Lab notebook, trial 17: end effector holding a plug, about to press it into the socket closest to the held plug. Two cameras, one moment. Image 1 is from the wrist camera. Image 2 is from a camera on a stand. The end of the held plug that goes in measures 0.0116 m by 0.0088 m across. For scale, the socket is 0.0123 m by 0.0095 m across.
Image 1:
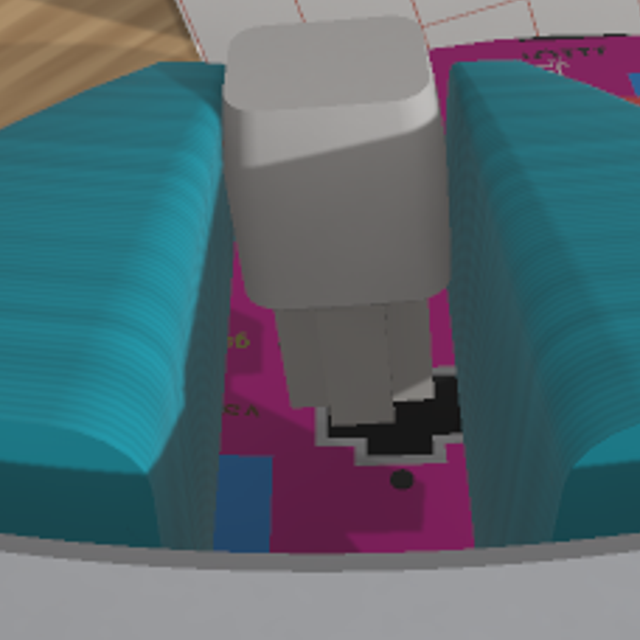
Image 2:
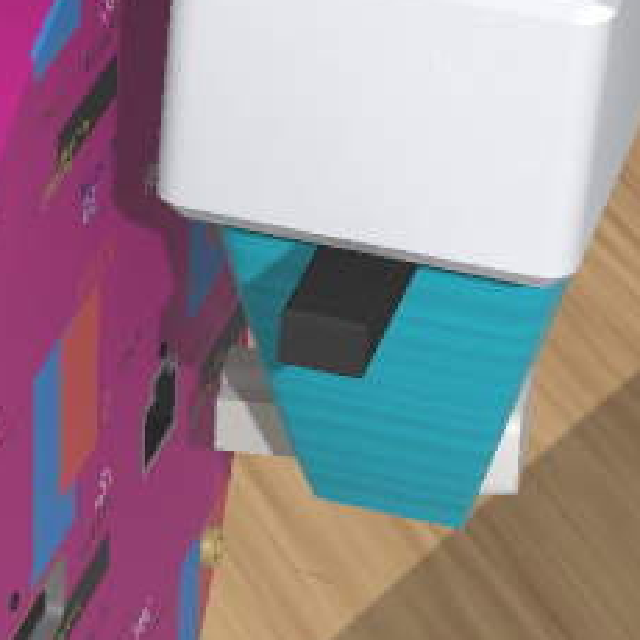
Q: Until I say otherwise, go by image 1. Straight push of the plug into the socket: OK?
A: Not yet. Swing the plug's tail end 5.2 deg right, pivoting on its tip. Move the plug 3 mm right and 2 mm away from the camera. Then push it straight in.
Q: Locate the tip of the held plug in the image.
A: [361, 376]
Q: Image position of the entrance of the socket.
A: [397, 406]
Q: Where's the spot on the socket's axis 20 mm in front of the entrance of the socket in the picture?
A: [406, 252]
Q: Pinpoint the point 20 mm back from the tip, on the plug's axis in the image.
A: [342, 211]
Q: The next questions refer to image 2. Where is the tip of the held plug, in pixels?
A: [223, 398]
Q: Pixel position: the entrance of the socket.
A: [159, 416]
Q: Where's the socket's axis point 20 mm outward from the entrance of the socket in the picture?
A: [331, 445]
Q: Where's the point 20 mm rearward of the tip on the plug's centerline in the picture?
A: [399, 417]
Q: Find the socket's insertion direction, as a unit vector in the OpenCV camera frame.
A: [-0.94, -0.16, 0.29]
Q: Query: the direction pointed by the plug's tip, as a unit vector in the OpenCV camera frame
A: [-0.97, -0.11, 0.22]
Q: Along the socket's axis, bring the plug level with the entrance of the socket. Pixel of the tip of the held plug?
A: [168, 389]
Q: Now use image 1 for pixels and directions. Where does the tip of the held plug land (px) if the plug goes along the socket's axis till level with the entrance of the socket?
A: [359, 421]
